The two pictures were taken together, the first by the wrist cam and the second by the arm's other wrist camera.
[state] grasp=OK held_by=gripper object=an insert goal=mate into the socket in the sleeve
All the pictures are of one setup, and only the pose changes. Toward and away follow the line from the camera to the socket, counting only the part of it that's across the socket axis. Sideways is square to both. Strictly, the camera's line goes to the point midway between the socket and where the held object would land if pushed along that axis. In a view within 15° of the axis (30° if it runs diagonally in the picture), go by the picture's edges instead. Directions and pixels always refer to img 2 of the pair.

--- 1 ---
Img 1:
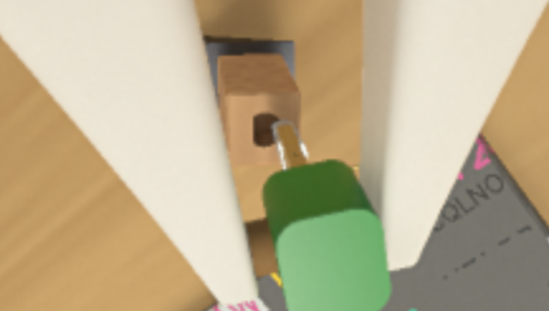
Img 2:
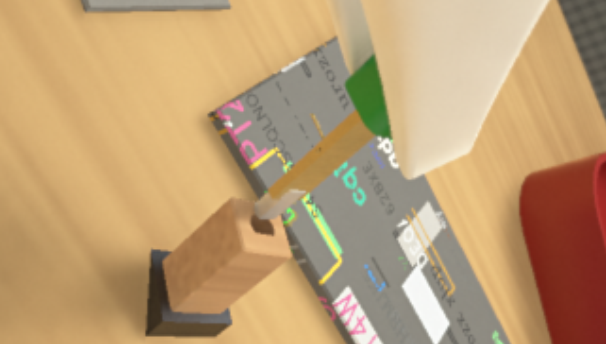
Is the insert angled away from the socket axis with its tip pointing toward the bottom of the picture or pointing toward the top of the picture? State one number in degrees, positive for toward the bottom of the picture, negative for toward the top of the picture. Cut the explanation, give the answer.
0
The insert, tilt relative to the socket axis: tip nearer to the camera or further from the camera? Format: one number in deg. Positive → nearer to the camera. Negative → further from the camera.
0
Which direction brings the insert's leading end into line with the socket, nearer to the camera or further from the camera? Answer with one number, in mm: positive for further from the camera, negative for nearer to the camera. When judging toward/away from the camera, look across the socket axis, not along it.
-2
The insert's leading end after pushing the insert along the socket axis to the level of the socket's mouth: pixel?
(262, 214)
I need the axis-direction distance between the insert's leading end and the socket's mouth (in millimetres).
1

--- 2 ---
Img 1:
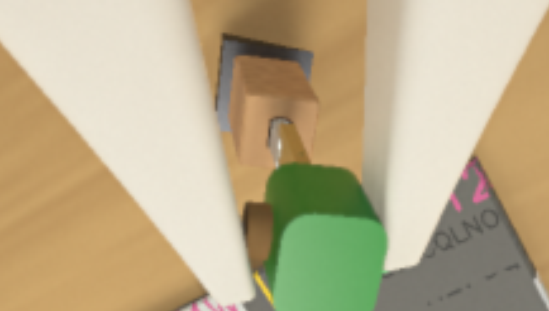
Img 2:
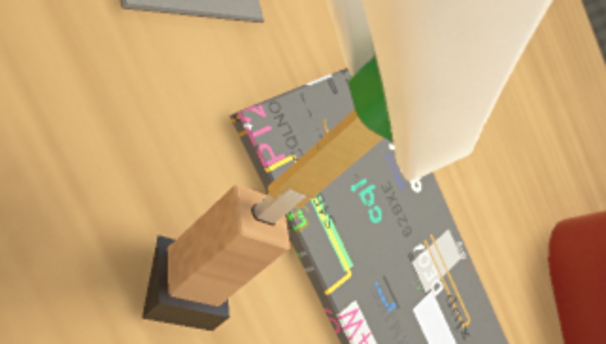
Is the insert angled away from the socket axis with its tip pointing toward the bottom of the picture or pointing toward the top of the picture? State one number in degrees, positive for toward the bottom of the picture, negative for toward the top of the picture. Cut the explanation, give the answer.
0
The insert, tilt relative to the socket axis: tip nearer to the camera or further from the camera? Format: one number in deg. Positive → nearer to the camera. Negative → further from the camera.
0
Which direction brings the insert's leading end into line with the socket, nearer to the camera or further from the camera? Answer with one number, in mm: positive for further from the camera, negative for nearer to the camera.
0
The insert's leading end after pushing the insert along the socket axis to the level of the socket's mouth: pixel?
(263, 215)
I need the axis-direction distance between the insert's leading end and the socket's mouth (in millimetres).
0

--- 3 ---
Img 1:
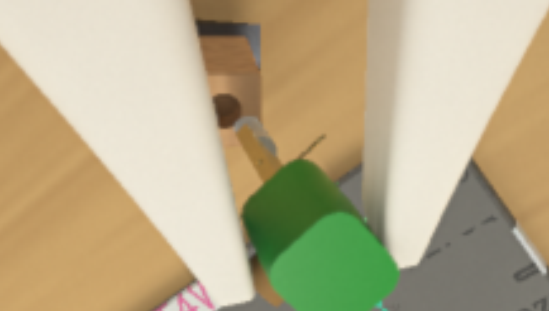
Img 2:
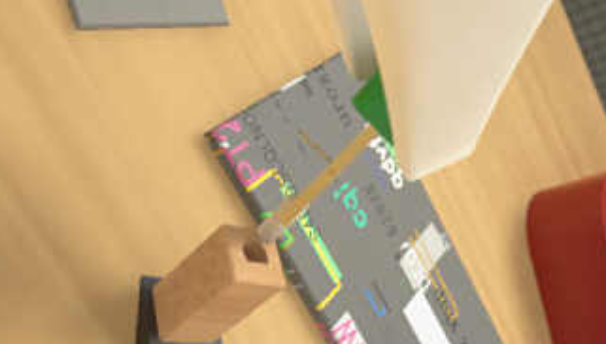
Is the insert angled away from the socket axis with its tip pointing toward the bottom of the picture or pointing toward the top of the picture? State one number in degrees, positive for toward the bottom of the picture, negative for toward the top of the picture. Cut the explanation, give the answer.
5
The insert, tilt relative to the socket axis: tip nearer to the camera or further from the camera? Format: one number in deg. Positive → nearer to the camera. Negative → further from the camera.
5
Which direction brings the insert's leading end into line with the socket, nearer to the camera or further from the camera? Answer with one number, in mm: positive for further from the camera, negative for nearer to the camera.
-4
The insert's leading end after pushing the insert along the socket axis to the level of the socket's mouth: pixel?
(263, 239)
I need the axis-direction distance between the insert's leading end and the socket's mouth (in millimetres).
1
